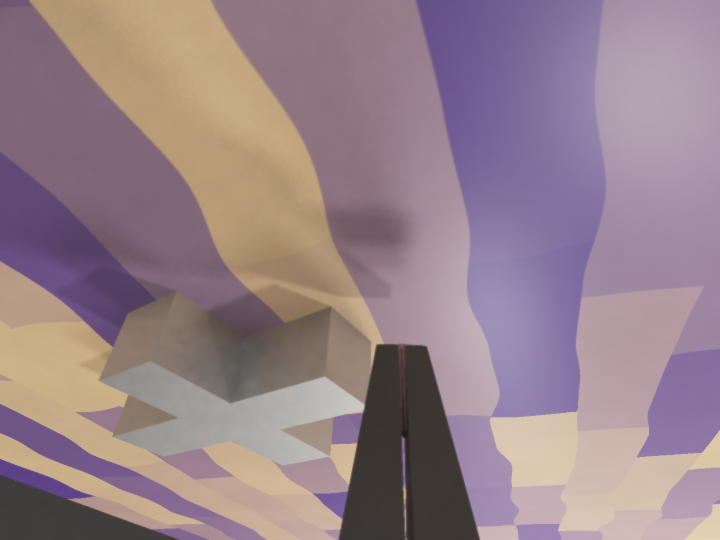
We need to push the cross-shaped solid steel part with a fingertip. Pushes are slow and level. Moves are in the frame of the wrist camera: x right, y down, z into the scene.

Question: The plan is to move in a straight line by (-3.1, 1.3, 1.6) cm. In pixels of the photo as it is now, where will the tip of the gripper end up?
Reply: (299, 378)

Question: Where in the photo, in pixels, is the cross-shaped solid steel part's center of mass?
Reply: (237, 390)

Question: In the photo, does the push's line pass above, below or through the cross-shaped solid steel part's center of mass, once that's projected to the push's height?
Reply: Through it

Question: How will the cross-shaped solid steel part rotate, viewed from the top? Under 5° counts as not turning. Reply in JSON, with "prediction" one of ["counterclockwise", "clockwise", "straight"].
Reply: {"prediction": "straight"}

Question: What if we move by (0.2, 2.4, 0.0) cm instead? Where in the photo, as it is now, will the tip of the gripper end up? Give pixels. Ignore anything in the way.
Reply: (407, 432)

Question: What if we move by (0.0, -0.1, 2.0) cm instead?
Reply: (395, 333)

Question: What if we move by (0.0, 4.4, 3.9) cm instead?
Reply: (391, 446)
